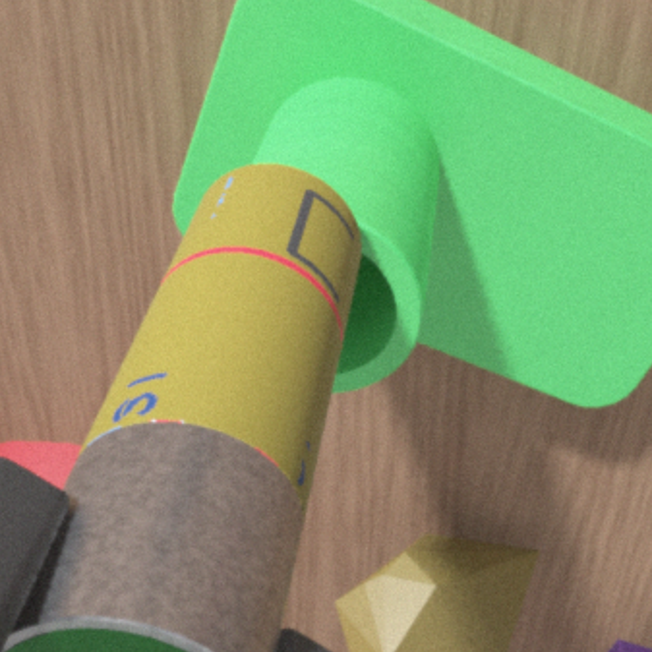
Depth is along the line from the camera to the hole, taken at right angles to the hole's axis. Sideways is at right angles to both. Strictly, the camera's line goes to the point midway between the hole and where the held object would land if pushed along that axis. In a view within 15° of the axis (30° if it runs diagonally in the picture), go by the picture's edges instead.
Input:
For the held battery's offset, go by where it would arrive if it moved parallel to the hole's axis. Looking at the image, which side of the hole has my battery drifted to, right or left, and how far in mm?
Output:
Left, 6.9 mm

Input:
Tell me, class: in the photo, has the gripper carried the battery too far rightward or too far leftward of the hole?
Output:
It has carried it too far leftward.

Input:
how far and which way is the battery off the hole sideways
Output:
6.9 mm left

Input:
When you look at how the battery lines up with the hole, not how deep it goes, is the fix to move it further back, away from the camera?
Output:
Yes

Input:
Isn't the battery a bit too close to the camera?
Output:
Yes
